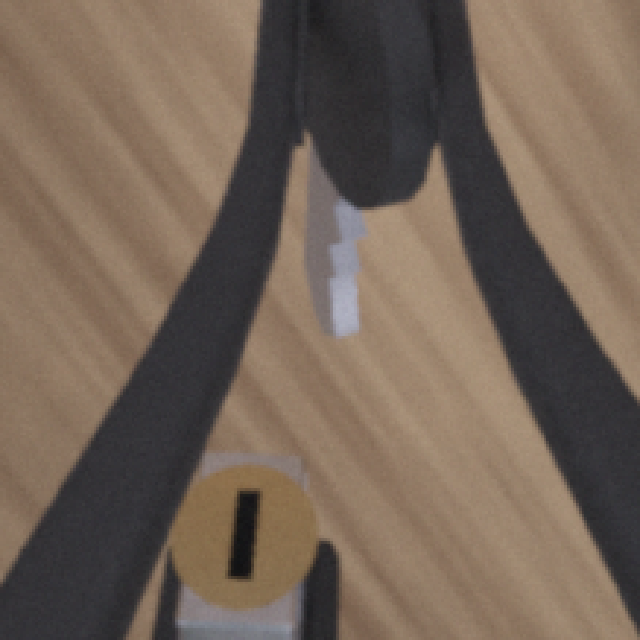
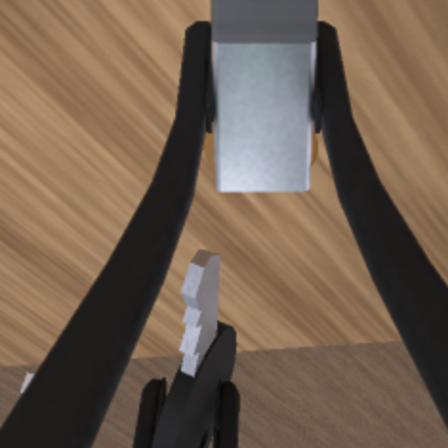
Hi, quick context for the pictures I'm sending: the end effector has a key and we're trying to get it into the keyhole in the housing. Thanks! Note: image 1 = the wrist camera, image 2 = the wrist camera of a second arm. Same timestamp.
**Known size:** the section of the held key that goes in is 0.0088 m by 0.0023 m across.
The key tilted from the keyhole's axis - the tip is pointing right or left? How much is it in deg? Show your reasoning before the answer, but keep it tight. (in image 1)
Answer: Tip at (329, 319)
30 mm back along its center line: (345, 69)
If it were straight, that would be at (328, 66)
The difference has a component of 16.8 px right
At about 12.14 px/mm, that's 16.8 / 12.14 = 1.4 mm
Its rear end leans asin(1.4 / 30) = 3° that way, so its tip points left
Answer: 3 degrees left

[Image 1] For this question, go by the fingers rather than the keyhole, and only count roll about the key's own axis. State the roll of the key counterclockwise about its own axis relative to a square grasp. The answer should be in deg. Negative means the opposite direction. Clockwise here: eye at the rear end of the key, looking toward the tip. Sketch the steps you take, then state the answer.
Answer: Across its tip, its midline runs from (318, 322) to (341, 316)
Square in the fingers, that would run from (317, 318) to (342, 319)
So it's rolled about 21° counterclockwise
Answer: 21

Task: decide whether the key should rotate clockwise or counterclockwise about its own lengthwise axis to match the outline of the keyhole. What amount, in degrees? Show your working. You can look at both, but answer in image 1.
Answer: Across its tip, its midline runs from (318, 322) to (341, 316)
Matched to the keyhole, that would run from (317, 318) to (342, 320)
So it's rolled about 23° counterclockwise
Answer: 23 degrees clockwise

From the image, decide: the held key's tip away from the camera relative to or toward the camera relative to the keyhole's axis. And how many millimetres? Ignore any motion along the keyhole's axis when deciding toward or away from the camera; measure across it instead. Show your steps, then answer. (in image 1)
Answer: Image 1: tip at (329, 319), keyhole at (244, 533)
Image 2: tip at (201, 258), keyhole at (260, 144)
Let g be the gap along the axis, d the offset away from image 1's camera, and s the offset to the right in image 1
s ≈ 9.0 mm
In image 1 it looks 16.4 mm out along the axis: 0.52 g + 0.85 d - 0.05 s = 16.4
In image 2 it looks 16.5 mm out along the axis: 0.77 g - 0.64 d - 0.05 s = 16.5
Solving: g = 25.5 mm, d = 4.2 mm
Answer: 4.2 mm away
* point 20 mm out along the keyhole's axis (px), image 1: (236, 402)
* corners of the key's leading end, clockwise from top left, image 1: (313, 311), (336, 305), (346, 327), (323, 333)
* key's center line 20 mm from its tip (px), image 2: (198, 352)
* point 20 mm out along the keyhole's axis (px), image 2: (259, 259)
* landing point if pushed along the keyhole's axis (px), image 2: (196, 118)
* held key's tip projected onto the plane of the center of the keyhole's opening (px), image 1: (330, 488)
